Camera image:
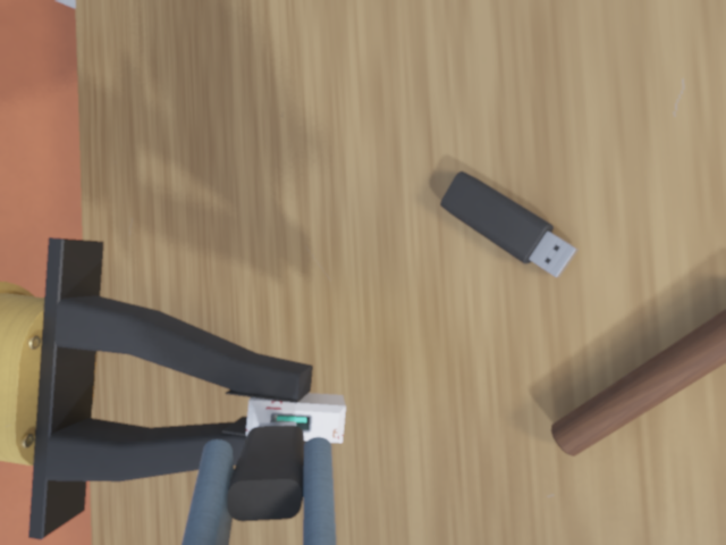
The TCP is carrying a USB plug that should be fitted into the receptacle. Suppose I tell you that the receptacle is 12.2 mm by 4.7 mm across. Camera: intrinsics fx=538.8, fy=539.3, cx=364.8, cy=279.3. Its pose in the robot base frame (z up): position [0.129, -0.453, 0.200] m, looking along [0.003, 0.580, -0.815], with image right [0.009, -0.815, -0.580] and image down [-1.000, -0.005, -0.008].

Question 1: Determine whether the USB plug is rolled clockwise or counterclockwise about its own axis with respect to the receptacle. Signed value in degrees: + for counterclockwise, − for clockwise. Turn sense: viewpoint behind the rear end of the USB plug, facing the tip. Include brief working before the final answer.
Across its tip, its midline runs from [258, 429] to [296, 428]
Matched to the receptacle, that would run from [258, 428] to [296, 430]
So it's rolled about 5° counterclockwise
So: 5
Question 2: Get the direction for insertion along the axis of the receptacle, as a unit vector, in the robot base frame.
[0.05, 0.66, -0.75]
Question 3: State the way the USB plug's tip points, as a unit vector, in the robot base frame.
[0.02, 0.66, -0.75]
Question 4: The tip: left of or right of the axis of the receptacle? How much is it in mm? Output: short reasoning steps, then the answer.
Tip at [277, 429], receptacle at [291, 422]
Gap along the axis ≈ 3.8 mm
Pushed straight in, it lands at [278, 425]
Its miss has a component of 12.2 px left
Scale that way ≈ 3.09 px/mm
Offset = 12.2 / 3.09 = 3.9 mm
So: Left, 3.9 mm
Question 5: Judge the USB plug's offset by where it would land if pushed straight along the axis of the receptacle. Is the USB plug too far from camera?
Yes
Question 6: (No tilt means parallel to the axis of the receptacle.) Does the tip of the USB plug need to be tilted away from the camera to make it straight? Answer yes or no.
no
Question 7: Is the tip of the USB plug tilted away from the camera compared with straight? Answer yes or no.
yes
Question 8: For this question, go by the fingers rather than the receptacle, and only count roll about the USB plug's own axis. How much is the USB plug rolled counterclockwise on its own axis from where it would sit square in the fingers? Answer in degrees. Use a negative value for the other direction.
0
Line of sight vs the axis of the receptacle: 18 degrees
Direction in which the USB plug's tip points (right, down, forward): [-0.11, -0.02, 0.99]
